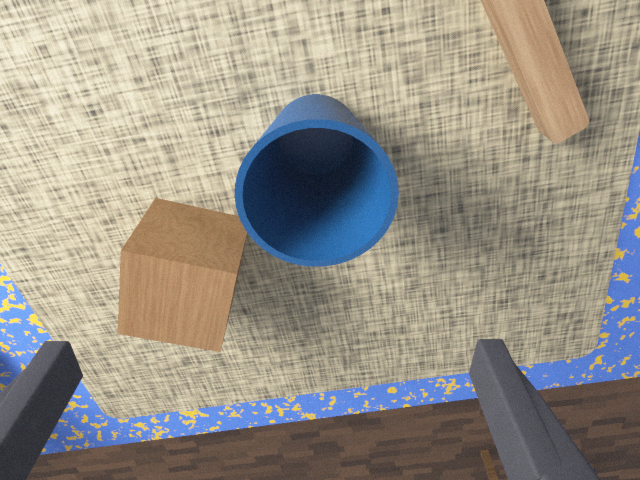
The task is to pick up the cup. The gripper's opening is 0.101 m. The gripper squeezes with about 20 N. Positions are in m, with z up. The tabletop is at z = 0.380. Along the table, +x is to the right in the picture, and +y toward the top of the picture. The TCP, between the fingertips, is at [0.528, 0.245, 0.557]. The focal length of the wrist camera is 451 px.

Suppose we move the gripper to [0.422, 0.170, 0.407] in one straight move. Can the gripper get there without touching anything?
No.

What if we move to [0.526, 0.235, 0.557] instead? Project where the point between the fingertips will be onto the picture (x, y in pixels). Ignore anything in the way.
[269, 385]

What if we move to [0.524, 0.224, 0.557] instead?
[263, 411]
